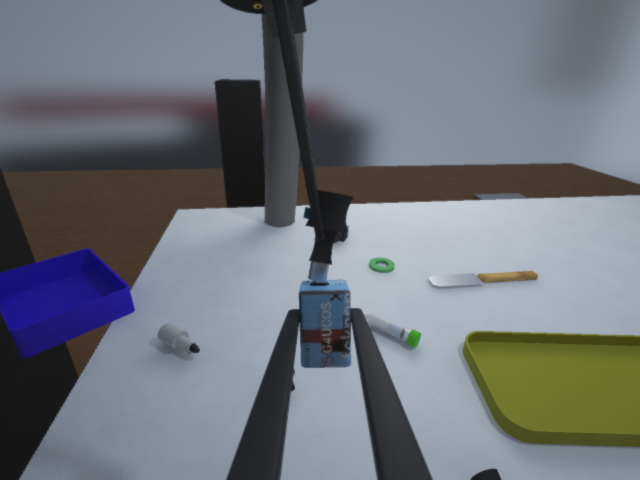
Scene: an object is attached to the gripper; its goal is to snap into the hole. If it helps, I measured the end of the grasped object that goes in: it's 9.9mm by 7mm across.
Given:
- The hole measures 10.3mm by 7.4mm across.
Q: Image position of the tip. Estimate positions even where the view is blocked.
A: [317, 280]
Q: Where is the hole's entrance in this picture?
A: [319, 284]
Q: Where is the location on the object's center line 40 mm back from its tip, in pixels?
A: [330, 205]
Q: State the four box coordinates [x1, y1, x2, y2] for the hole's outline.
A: [309, 282, 329, 286]
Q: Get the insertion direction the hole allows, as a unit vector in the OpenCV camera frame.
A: [0.02, 0.99, 0.12]
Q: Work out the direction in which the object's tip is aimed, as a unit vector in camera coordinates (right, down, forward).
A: [-0.17, 0.98, 0.05]
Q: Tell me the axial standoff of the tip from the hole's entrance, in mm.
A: 2.0 mm
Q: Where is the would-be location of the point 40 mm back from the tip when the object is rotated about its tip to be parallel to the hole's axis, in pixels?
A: [315, 203]
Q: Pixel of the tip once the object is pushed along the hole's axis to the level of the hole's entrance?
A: [317, 283]
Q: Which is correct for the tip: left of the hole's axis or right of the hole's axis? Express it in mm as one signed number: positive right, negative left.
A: -1.1
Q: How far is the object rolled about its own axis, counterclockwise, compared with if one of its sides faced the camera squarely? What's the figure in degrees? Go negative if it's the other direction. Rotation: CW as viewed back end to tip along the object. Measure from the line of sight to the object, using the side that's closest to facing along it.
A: 1
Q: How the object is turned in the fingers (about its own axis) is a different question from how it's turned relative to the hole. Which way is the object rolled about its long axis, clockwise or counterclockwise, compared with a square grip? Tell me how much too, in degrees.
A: 0°
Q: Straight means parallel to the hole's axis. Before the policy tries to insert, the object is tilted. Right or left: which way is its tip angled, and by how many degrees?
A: Left, 11 degrees
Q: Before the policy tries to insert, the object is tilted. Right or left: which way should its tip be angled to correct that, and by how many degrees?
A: Right, 11 degrees
